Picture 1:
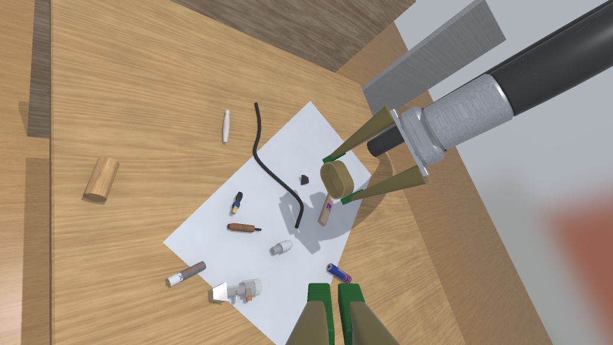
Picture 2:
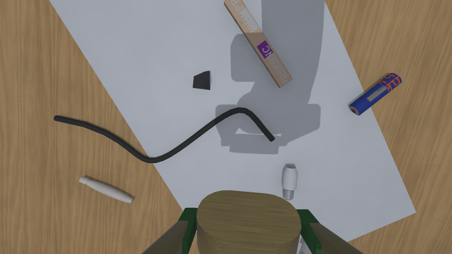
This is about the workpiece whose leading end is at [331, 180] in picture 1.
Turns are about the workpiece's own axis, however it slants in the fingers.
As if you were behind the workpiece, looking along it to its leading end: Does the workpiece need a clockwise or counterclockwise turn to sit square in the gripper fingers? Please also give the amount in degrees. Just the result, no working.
counterclockwise, 4°
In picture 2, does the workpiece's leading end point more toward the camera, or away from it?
away
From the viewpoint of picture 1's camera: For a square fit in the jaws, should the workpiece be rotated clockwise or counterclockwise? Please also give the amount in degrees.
clockwise, 4°
